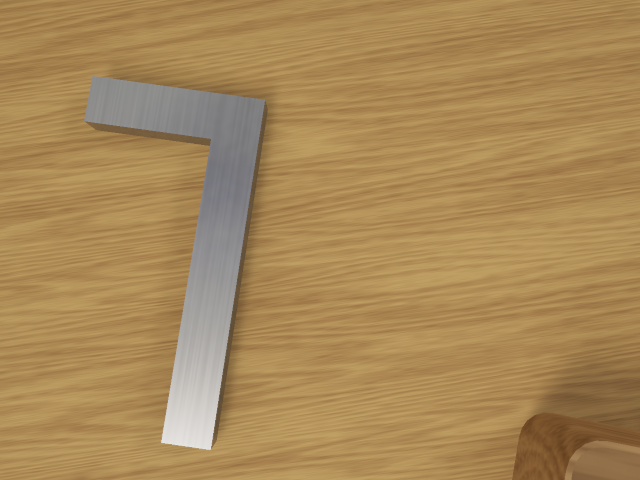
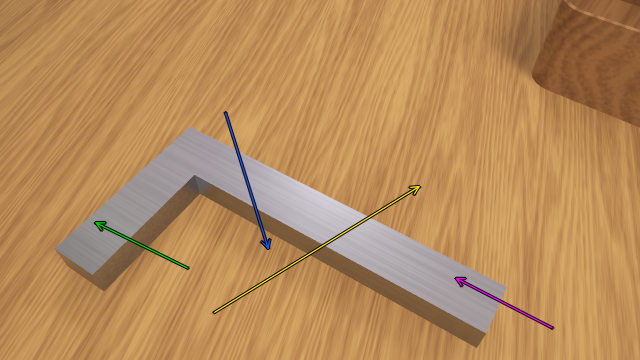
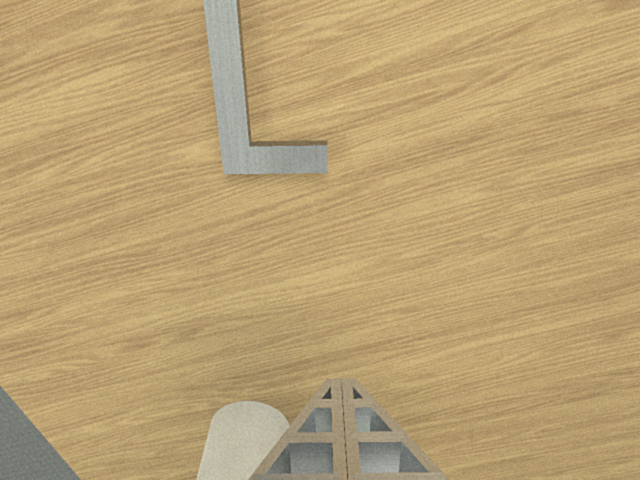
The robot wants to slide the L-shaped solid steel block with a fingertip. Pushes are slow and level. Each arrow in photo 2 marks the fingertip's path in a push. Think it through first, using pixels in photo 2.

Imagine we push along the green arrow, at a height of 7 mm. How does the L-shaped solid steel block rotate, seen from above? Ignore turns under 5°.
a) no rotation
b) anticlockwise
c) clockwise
Center of mass: (266, 222)
Path: (187, 268) to (96, 222)
Looking along the push, its line passes 30 mm left of the center of mass.
Pushing on the left turns it clockwise.
Answer: c
